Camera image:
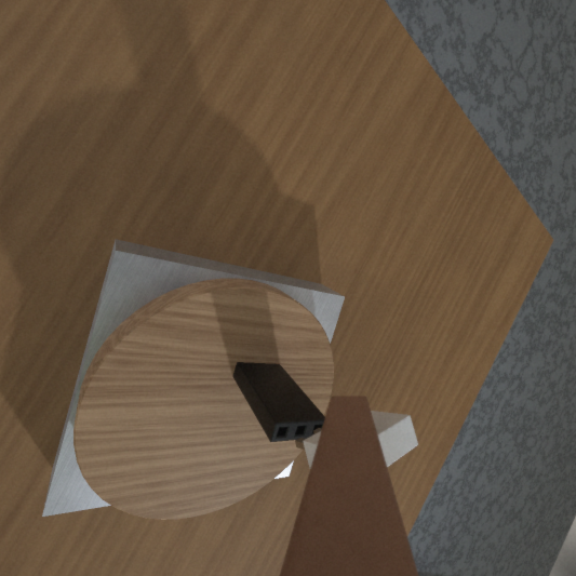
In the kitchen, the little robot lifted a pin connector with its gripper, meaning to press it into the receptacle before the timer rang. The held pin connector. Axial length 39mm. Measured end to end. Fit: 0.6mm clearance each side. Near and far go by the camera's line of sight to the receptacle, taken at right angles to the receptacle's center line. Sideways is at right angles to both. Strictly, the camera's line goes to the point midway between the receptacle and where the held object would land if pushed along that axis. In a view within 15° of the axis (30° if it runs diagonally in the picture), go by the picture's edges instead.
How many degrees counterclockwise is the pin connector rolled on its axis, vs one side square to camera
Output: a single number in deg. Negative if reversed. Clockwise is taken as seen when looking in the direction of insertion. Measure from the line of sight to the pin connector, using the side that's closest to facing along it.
33.7
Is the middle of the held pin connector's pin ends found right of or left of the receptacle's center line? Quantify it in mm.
Right, 4.3 mm
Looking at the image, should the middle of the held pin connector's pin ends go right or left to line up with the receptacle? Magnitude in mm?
Left, 4.3 mm
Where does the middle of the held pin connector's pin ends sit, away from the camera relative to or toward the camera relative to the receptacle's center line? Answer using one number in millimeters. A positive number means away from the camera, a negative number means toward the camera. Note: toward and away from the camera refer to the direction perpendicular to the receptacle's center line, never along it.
-3.5
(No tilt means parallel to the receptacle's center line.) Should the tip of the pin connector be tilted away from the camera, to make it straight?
No
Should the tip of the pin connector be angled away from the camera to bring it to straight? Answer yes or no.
no
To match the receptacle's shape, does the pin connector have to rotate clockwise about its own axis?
Yes
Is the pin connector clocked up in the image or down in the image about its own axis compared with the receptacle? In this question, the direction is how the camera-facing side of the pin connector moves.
Down
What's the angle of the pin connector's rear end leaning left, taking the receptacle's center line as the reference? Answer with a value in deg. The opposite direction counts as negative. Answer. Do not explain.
-17.5
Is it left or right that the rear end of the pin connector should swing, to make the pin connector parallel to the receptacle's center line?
Left
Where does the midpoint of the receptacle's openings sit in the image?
[300, 431]
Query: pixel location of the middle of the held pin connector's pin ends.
[317, 432]
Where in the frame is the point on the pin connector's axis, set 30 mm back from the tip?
[367, 444]
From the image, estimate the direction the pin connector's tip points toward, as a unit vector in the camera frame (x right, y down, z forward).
[-0.58, 0.25, 0.77]
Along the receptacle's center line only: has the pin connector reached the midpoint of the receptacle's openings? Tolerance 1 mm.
No
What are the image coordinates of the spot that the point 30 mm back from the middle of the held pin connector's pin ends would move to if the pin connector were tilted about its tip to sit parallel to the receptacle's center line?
[364, 493]
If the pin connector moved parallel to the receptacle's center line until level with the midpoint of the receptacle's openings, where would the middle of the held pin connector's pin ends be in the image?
[305, 417]
